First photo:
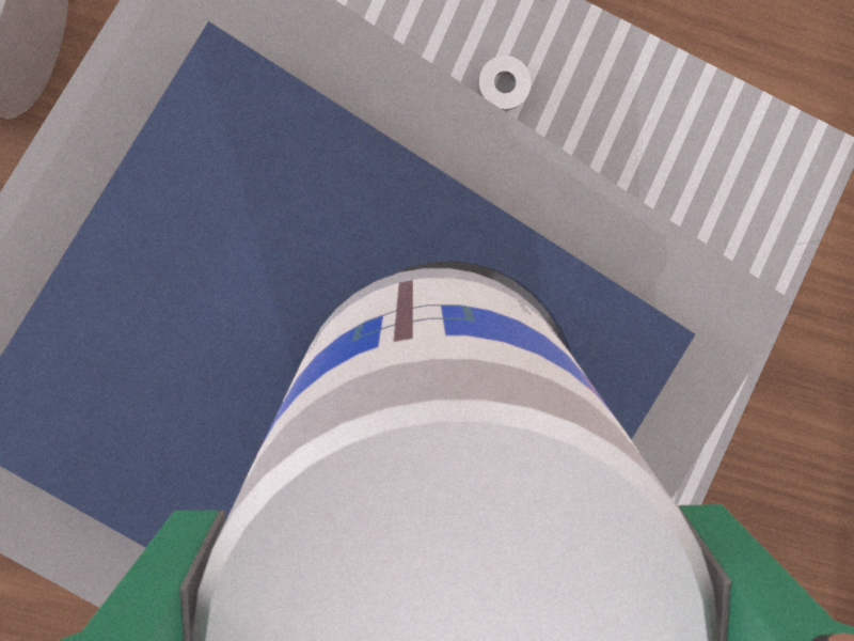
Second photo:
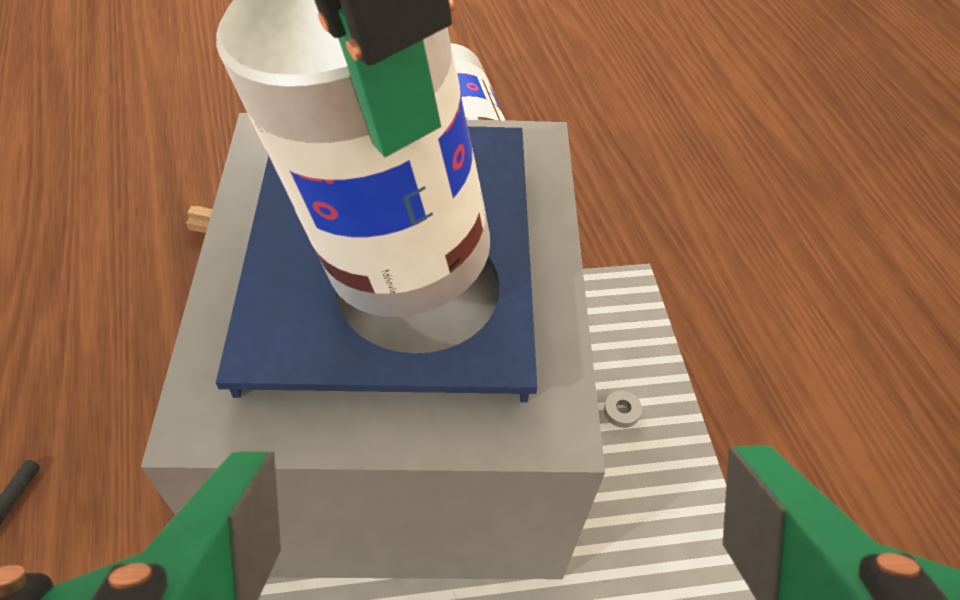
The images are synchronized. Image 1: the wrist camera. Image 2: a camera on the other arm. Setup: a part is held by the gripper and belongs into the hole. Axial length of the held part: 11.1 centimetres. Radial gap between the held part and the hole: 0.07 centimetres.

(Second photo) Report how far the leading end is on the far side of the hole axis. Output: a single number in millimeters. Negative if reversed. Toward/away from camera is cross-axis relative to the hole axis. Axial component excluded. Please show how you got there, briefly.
Leading end at (409, 252), hole at (418, 284)
Gap along the axis ≈ 15.5 mm
Pushed straight in, it lands at (410, 276)
Its miss has a component of 8.6 px to the far side
Scale that way ≈ 1.89 px/mm
Offset = 8.6 / 1.89 = 4.6 mm
So: 4.6
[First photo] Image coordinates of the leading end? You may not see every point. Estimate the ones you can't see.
(435, 402)
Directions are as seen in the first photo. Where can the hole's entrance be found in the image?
(449, 392)
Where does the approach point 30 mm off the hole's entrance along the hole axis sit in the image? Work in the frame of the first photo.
(467, 407)
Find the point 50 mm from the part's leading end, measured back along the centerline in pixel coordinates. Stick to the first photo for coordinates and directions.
(442, 479)
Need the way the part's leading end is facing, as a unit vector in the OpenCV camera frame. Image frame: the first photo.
[-0.01, -0.21, 0.98]
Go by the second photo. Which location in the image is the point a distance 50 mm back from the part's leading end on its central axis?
(377, 160)
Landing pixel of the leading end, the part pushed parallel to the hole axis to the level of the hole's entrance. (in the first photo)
(428, 394)
